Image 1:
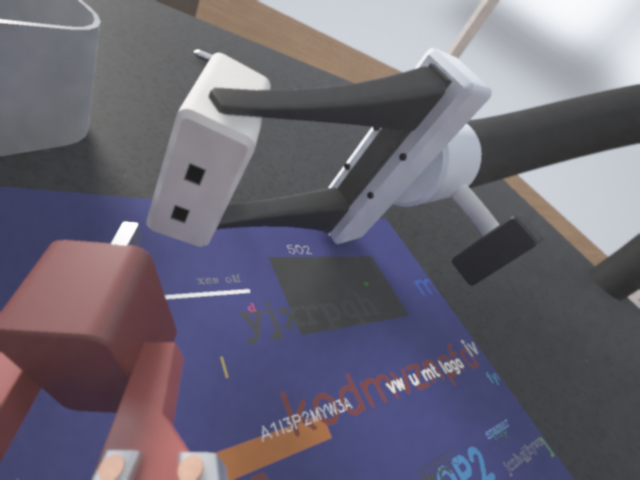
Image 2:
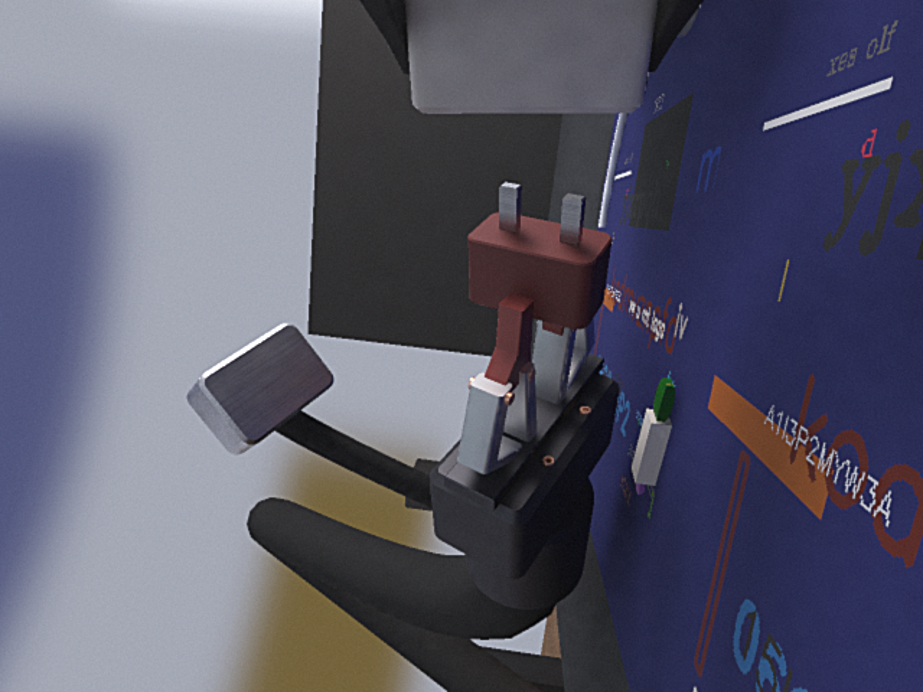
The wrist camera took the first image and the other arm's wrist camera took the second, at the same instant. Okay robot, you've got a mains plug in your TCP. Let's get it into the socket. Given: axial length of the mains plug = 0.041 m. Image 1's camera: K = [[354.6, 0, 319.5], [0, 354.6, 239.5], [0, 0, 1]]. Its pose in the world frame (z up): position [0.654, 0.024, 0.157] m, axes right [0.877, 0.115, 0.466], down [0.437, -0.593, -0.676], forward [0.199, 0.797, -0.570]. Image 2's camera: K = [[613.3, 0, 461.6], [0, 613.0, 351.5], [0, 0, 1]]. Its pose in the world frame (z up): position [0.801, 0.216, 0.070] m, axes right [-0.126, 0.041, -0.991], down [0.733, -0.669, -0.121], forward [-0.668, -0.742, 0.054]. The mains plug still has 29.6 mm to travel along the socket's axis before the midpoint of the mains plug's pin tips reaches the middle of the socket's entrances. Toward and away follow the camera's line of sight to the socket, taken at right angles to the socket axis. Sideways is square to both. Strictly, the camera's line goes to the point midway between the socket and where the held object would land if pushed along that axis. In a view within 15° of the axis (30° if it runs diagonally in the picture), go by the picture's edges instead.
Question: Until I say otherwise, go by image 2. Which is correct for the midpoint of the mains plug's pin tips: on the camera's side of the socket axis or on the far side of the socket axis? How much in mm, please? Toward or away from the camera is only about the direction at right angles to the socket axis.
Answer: far side, 5.5 mm

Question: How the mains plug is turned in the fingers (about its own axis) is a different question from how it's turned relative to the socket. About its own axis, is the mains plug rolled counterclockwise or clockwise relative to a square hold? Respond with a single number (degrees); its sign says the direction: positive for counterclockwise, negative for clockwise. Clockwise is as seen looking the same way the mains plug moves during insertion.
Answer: -6

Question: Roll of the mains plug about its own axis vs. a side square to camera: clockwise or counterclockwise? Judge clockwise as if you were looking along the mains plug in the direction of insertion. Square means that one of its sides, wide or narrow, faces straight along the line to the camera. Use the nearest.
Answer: counterclockwise

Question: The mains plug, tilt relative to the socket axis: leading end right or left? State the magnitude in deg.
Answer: 0 degrees

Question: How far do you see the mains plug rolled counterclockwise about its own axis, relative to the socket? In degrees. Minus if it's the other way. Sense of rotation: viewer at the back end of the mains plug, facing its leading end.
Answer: 23

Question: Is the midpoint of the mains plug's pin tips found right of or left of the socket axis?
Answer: right
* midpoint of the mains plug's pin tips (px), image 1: (142, 253)
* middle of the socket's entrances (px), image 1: (187, 195)
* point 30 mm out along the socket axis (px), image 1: (161, 254)
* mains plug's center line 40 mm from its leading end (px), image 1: (85, 375)
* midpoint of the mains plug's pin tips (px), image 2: (541, 190)
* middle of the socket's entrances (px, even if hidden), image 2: (535, 99)
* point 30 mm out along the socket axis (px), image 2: (531, 198)
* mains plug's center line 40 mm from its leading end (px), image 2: (536, 296)
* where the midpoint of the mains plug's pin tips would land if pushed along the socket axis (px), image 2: (547, 94)
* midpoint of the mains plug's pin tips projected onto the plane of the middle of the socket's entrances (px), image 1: (170, 195)

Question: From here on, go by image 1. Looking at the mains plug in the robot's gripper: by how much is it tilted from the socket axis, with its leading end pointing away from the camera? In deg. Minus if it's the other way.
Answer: 0
